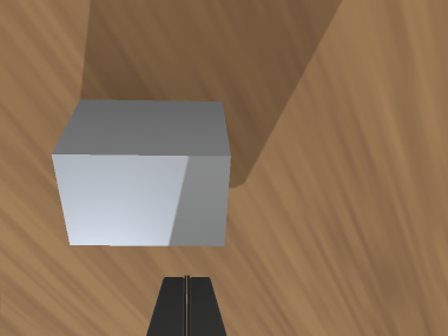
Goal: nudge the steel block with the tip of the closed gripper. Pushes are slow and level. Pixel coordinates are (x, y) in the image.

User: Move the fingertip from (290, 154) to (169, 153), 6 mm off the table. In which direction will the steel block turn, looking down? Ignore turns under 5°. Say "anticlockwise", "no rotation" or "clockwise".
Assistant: no rotation
